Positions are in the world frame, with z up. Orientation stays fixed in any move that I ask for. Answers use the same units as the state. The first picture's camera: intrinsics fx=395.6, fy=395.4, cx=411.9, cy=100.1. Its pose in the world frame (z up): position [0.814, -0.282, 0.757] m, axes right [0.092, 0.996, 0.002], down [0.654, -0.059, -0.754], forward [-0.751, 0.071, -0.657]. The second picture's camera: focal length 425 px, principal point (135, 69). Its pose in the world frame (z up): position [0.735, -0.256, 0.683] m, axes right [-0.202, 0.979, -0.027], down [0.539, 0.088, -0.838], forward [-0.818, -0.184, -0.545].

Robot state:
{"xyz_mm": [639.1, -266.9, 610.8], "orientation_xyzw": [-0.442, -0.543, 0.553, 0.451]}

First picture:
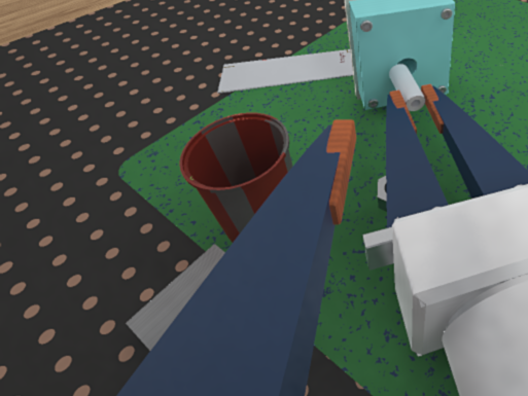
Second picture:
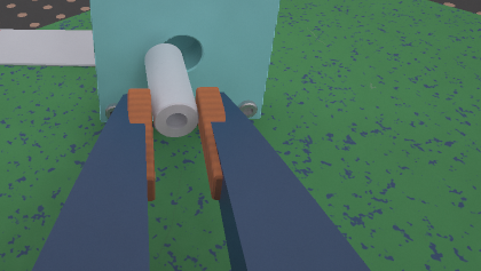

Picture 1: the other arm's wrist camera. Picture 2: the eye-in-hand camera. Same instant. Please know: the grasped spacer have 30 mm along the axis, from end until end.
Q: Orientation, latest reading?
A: [-0.442, -0.543, 0.553, 0.451]
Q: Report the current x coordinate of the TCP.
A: 639.1 mm
